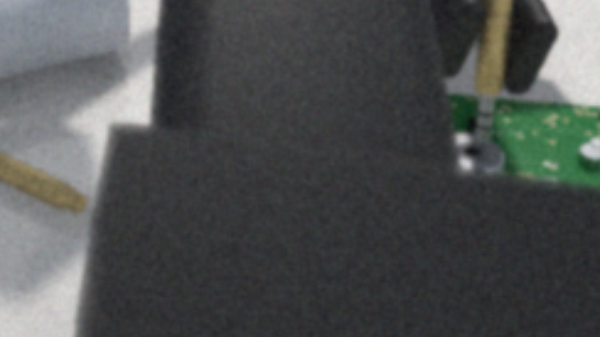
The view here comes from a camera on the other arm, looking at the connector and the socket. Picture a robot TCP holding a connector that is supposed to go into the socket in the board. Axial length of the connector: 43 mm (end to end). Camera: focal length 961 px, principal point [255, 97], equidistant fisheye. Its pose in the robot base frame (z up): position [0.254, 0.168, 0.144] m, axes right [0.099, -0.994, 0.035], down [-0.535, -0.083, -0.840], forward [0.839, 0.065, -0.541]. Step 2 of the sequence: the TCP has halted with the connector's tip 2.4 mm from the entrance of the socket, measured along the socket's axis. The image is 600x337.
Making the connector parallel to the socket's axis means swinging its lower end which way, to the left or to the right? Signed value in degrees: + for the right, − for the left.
-4.3
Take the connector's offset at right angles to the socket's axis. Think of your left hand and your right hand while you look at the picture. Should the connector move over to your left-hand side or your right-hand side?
It should move over to the left-hand side.
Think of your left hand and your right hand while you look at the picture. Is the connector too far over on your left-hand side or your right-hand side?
It's too far over on the right-hand side.
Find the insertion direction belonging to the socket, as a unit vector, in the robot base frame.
[0.00, 0.00, -1.00]
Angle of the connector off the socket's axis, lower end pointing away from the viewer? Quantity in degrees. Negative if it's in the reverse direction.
-3.7
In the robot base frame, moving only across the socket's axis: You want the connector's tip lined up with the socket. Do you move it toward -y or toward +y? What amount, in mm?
+y, 2 mm
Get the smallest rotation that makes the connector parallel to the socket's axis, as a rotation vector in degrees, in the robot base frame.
[3, -5, 0]
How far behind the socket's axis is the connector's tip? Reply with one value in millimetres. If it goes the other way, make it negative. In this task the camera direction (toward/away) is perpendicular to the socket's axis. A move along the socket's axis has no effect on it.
1
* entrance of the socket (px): [472, 151]
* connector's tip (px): [482, 142]
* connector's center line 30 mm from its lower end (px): [494, 23]
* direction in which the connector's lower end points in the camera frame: [0.02, 0.88, 0.47]
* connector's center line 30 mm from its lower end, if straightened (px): [504, 28]
